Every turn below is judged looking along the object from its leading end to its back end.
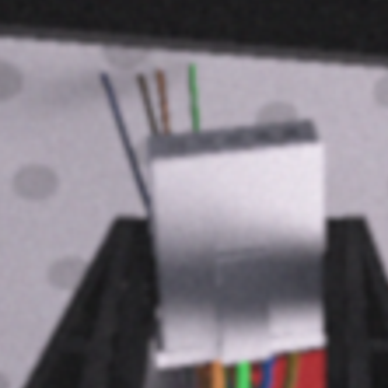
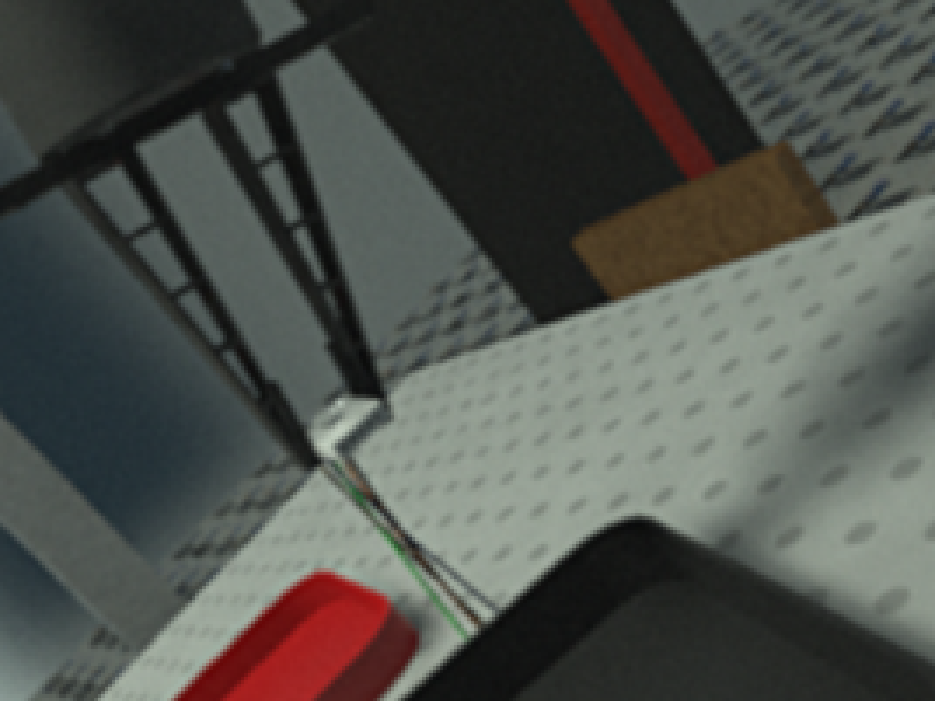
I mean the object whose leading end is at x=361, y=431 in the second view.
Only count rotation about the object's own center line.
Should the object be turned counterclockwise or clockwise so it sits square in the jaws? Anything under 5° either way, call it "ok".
clockwise

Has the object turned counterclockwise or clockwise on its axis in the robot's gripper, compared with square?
counterclockwise

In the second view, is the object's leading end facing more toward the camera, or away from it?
toward
